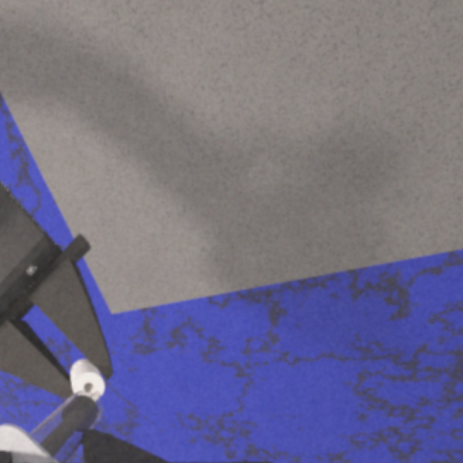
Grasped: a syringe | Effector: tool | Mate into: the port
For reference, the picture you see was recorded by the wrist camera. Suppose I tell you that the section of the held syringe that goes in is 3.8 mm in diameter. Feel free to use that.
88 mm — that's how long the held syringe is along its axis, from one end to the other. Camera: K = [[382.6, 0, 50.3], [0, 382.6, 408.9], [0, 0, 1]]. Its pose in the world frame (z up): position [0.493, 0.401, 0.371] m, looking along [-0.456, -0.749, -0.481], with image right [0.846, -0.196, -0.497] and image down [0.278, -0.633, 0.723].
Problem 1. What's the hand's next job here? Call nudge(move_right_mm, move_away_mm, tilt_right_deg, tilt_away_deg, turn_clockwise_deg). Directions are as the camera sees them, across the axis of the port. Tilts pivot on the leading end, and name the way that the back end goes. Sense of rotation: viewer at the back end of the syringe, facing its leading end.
nudge(-2.8, 0.3, 19, 10, 0)
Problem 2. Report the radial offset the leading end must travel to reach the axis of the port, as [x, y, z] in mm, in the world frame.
[-2.1, -0.5, 1.8]
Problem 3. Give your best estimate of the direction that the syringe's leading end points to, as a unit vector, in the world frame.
[-0.19, -0.54, -0.82]
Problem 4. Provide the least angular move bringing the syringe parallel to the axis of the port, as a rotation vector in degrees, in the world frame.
[1, 18, -12]
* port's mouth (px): [88, 387]
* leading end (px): [97, 394]
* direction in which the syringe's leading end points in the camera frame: [0.36, -0.31, 0.88]
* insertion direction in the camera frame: [0.00, -0.38, 0.92]
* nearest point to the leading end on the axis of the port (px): [91, 396]
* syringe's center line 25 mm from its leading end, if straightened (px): [105, 418]
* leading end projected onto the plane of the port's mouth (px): [94, 385]
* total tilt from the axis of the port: 21°
